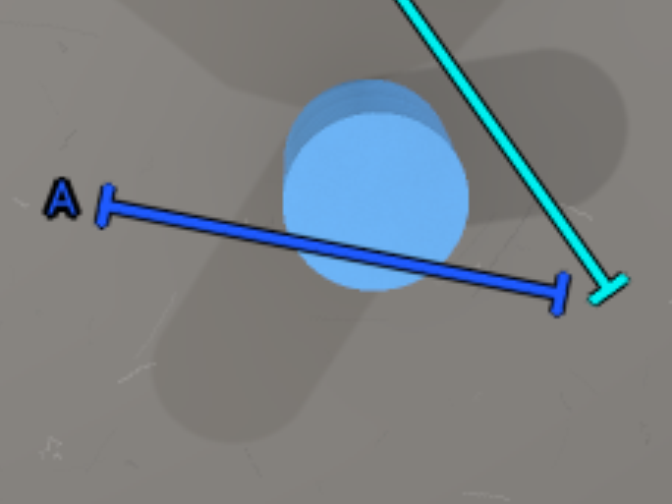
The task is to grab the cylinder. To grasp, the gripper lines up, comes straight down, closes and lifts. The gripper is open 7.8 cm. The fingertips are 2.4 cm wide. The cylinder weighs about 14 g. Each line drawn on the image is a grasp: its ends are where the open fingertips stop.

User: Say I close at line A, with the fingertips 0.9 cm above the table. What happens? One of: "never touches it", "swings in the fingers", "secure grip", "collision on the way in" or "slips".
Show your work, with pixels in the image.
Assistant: Open fingertips: [105, 205] and [560, 293]
Way in: clear.
The fingers overlap it by 1.6 cm from their tips.
Width at the pads: 2.8 cm
Once gripped, the pads press on it about 10° from head-on.
Weight: about 14 g
Center of mass: [371, 181], 0.9 cm horizontally from the middle of where it's gripped
The pads can hold that.
Answer: secure grip
